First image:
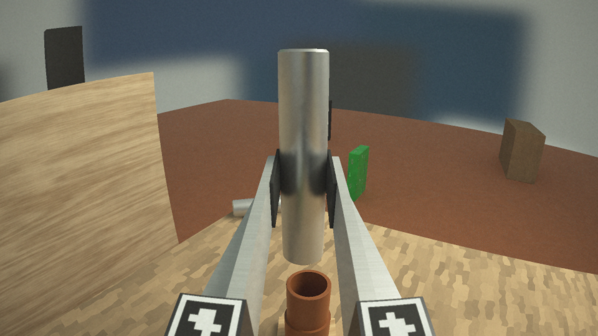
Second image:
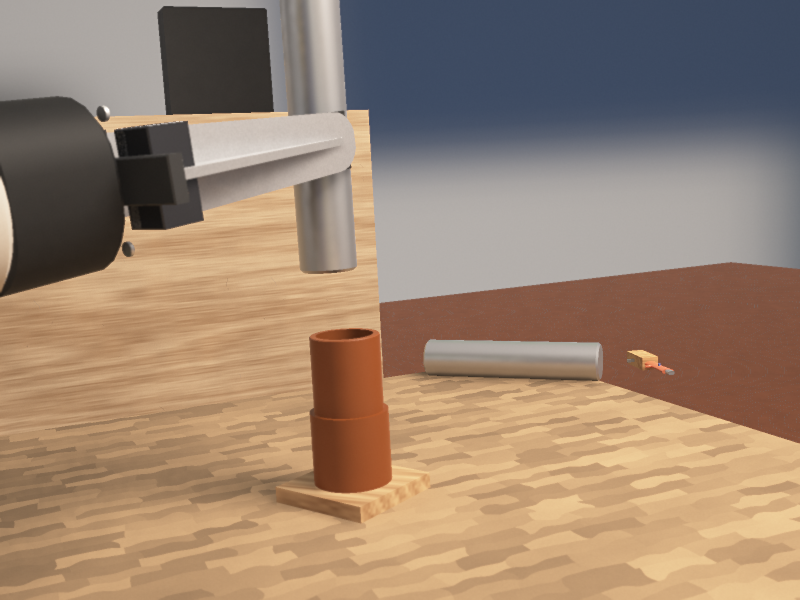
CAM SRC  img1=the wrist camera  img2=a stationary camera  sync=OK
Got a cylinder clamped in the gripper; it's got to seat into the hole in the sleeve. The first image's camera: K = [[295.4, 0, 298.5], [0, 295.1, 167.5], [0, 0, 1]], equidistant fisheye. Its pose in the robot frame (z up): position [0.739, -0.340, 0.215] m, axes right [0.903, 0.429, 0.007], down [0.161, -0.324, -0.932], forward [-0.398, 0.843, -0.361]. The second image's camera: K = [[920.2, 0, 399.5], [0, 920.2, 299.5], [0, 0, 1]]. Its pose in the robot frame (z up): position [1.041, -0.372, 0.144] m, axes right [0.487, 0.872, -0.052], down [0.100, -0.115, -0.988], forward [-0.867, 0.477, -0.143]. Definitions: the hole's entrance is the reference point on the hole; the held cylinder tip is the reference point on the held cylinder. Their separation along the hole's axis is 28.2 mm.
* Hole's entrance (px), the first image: [308, 283]
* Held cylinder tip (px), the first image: [302, 253]
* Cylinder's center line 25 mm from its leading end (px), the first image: [303, 219]
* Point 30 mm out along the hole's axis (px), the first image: [310, 249]
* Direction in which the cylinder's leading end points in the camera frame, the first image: [0.00, 0.93, 0.36]
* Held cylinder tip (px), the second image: [328, 270]
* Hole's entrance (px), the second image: [344, 334]
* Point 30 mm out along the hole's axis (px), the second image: [340, 266]
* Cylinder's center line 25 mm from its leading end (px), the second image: [324, 212]
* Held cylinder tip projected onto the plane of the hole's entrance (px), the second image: [332, 334]
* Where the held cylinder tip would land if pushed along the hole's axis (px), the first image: [302, 286]
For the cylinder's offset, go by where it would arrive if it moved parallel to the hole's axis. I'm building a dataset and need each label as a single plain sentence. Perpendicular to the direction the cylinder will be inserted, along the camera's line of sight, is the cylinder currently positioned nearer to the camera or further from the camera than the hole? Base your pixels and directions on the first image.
It is positioned nearer to the camera.
